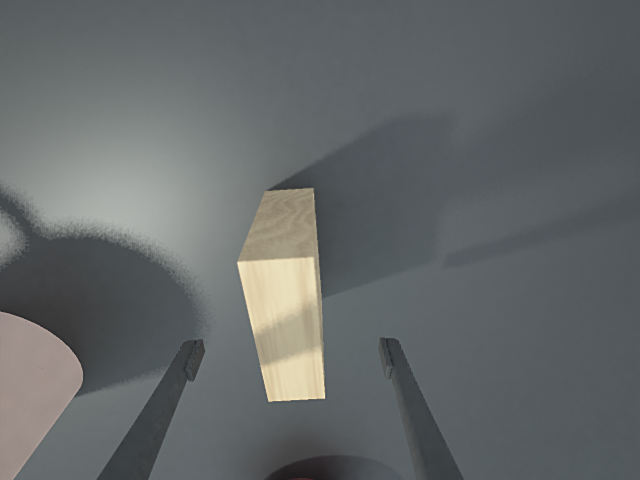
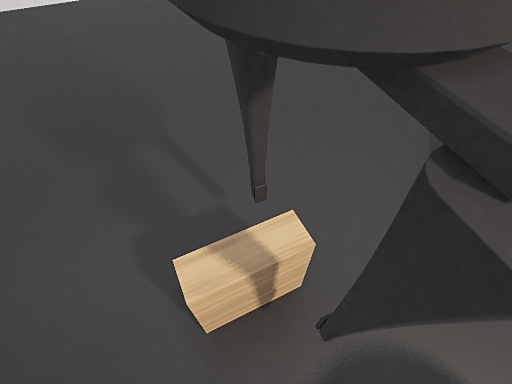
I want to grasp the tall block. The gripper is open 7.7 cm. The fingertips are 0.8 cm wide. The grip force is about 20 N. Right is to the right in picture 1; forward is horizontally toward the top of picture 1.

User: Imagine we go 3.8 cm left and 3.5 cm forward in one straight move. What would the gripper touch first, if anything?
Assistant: The tall block
